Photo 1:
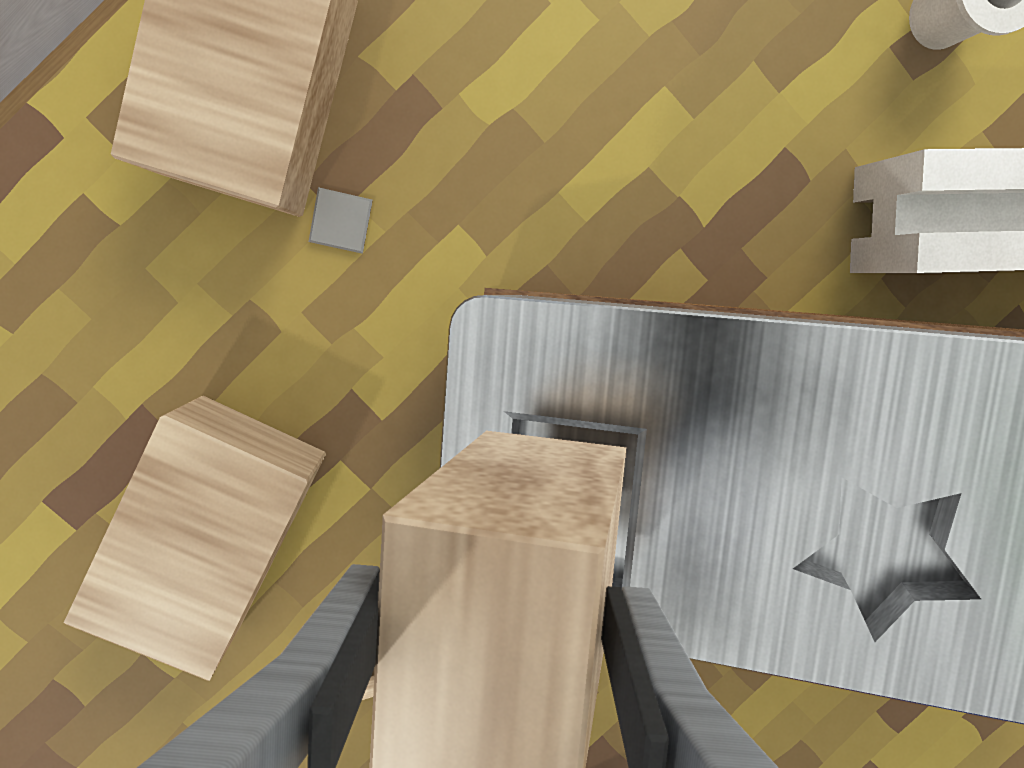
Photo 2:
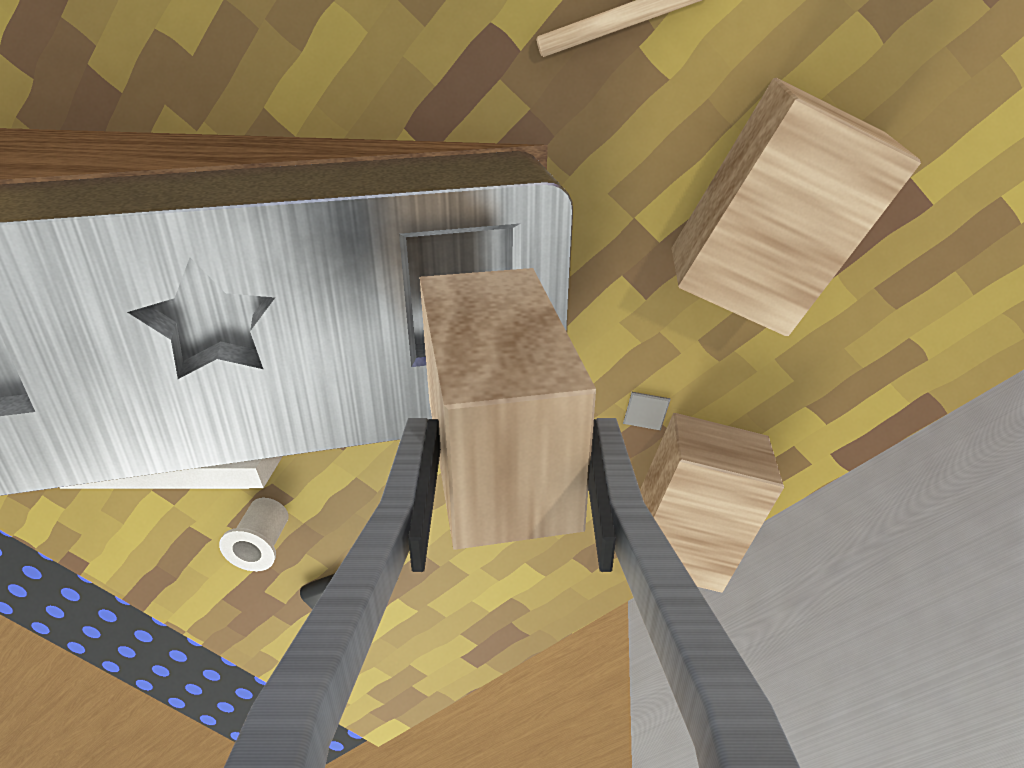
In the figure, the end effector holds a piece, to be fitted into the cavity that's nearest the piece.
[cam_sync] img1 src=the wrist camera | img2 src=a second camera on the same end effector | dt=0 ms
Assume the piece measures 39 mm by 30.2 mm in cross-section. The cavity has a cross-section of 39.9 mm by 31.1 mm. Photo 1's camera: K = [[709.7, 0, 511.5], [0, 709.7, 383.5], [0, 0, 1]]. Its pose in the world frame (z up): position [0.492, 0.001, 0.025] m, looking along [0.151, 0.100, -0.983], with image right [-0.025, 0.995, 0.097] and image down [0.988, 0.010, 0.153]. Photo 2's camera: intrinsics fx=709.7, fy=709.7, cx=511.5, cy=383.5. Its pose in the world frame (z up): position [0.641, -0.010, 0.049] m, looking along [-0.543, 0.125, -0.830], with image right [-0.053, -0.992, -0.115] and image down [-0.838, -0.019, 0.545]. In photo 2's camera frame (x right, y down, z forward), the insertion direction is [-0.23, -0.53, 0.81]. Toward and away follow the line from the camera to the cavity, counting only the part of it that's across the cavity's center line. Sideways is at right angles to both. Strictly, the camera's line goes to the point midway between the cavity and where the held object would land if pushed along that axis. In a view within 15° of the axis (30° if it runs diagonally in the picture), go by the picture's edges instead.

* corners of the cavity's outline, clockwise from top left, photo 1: (510, 420), (637, 436), (620, 595), (498, 573)
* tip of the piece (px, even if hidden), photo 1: (547, 525)
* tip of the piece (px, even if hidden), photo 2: (478, 335)
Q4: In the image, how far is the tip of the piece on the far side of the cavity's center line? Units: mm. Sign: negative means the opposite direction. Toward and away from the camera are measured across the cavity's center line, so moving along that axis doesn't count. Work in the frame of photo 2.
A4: 2.0
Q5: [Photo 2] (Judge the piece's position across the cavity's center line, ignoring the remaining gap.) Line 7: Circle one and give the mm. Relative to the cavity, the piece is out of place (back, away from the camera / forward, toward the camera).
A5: Back, away from the camera, 2.0 mm
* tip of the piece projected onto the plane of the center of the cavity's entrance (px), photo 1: (563, 499)
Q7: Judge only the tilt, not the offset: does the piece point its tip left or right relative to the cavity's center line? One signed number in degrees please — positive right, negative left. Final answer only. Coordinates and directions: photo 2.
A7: 2
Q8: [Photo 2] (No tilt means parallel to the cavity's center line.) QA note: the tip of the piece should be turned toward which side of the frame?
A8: Left
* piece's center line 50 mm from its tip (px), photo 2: (511, 444)
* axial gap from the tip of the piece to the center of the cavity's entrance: 20.2 mm
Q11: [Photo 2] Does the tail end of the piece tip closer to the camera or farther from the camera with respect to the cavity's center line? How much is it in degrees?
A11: closer, 1 degree
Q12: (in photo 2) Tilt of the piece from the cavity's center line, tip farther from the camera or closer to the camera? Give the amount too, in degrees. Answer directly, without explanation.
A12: farther, 1 degree
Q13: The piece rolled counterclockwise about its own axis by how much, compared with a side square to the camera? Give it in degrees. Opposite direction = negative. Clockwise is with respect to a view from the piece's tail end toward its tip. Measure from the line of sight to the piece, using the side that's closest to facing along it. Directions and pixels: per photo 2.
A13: -13
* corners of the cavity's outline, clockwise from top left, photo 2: (406, 239), (514, 230), (514, 349), (417, 361)
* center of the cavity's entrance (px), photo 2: (463, 298)
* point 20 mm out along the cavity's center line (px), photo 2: (476, 329)
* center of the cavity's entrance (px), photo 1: (565, 507)
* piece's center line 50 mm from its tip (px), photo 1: (496, 633)
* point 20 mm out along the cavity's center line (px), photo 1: (549, 533)
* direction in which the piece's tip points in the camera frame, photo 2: [-0.19, -0.54, 0.82]
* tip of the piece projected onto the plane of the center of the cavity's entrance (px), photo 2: (465, 303)
